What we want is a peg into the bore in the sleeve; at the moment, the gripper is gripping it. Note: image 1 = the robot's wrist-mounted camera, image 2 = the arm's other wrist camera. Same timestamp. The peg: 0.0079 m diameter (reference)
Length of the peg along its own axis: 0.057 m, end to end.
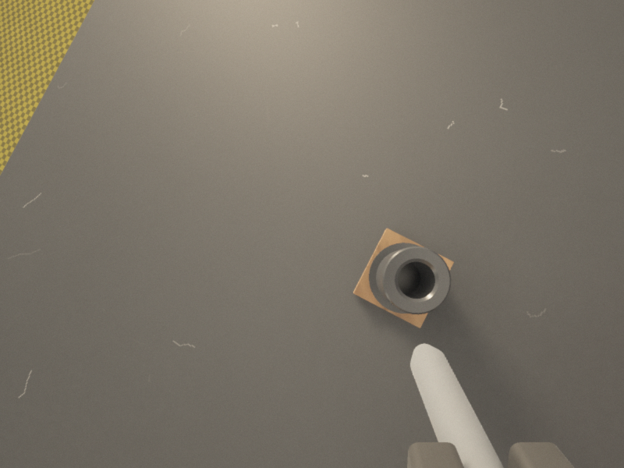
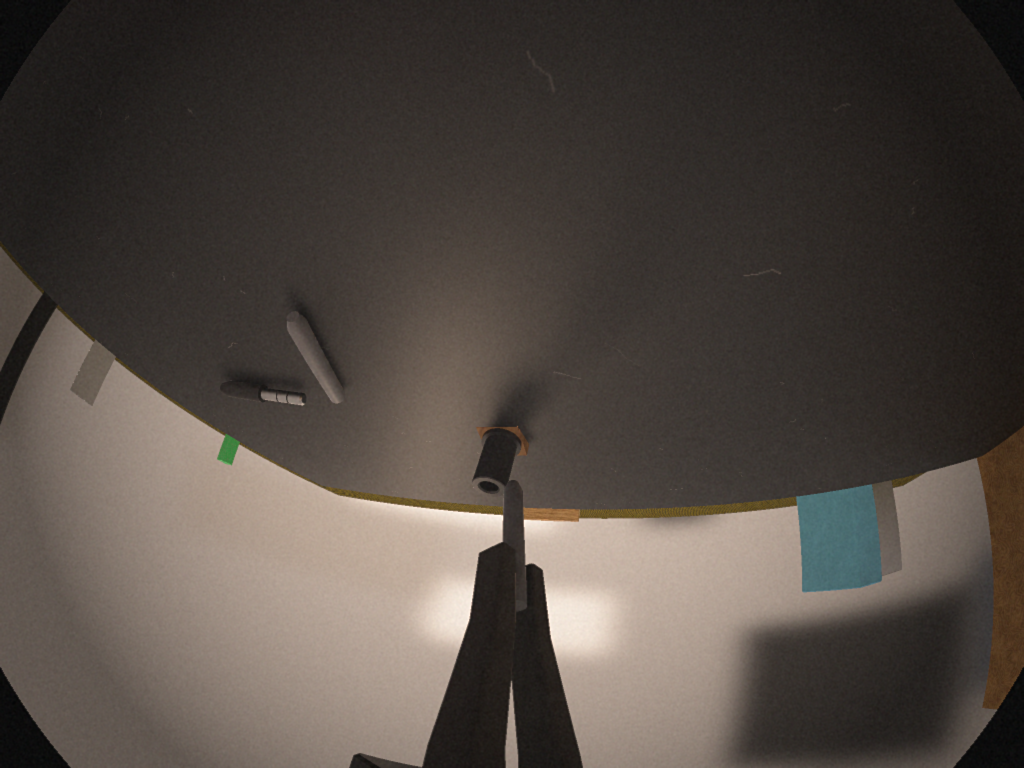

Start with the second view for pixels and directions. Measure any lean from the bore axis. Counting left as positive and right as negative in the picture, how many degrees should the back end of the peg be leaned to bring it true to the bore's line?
9°
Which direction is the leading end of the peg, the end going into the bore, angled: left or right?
left
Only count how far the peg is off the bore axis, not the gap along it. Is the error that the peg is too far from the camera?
No
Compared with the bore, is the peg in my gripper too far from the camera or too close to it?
It's too close to the camera.
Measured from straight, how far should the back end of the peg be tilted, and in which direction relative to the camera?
17°, away from the camera
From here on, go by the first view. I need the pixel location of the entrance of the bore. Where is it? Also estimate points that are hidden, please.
[416, 280]
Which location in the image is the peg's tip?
[423, 353]
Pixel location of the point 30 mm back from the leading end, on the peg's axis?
[461, 437]
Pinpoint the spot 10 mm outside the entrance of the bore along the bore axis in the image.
[423, 281]
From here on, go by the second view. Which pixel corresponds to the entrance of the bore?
[488, 487]
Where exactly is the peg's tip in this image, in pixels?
[513, 484]
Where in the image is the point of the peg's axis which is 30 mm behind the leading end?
[513, 539]
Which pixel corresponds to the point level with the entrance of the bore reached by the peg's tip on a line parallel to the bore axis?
[514, 477]
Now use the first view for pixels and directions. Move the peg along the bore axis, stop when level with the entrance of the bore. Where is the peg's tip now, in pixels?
[421, 351]
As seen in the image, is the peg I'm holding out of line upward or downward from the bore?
downward
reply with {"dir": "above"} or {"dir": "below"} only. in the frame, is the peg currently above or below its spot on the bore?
{"dir": "below"}
